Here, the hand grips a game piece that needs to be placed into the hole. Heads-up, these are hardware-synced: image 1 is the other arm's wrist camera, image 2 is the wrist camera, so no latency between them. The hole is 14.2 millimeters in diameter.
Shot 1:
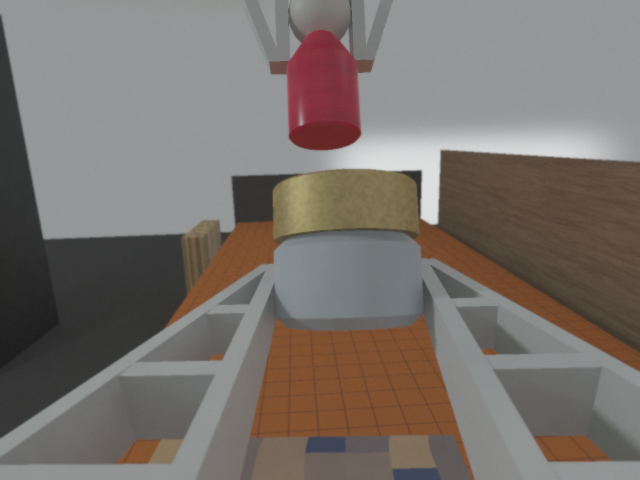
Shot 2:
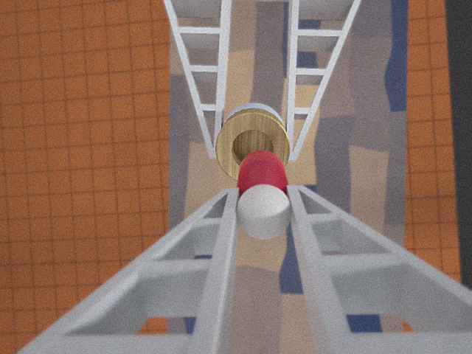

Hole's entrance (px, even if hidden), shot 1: (344, 188)
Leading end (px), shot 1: (325, 138)
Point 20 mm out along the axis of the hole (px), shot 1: (339, 84)
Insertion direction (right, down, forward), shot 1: [0.03, 0.99, -0.13]
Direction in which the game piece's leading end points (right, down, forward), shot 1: [0.04, 0.99, -0.14]
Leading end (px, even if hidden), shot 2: (261, 171)
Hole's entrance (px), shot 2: (252, 150)
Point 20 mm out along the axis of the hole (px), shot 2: (250, 171)
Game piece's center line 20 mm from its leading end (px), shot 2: (263, 200)
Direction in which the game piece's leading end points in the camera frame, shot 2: [0.06, -0.37, 0.93]
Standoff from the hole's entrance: 10.9 mm
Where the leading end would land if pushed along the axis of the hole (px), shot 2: (261, 160)
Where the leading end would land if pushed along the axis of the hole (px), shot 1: (326, 194)
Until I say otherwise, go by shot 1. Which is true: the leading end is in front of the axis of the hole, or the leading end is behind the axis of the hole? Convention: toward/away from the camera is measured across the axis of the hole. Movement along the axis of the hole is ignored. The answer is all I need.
Behind
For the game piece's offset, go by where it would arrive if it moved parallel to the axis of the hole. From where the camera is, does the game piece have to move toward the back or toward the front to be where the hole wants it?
front
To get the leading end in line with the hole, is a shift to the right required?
Yes
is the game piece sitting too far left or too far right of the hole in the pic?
too far left
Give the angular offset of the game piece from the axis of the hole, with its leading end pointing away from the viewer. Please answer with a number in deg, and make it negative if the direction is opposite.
0
